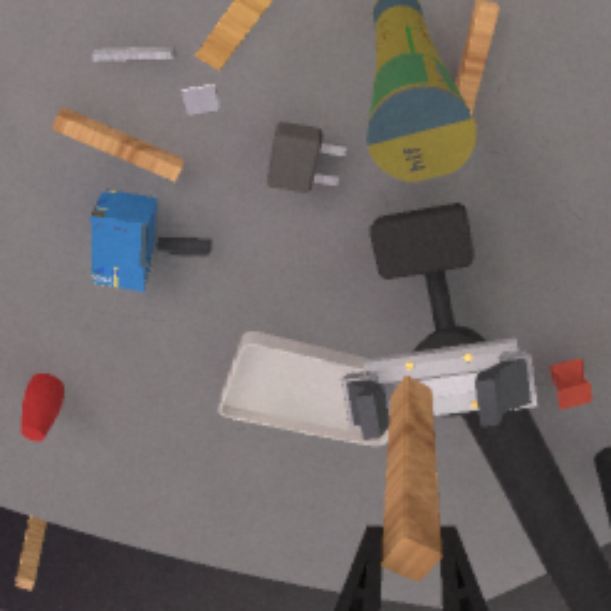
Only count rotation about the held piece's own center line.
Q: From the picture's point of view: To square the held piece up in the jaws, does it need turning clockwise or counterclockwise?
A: counterclockwise
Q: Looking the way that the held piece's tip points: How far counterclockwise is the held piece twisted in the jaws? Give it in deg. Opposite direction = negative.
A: -32
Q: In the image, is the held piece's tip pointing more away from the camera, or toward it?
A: away
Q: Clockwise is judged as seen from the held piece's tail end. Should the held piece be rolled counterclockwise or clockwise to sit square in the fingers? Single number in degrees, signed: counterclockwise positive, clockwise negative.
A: 32
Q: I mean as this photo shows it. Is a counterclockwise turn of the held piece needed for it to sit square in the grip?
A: yes
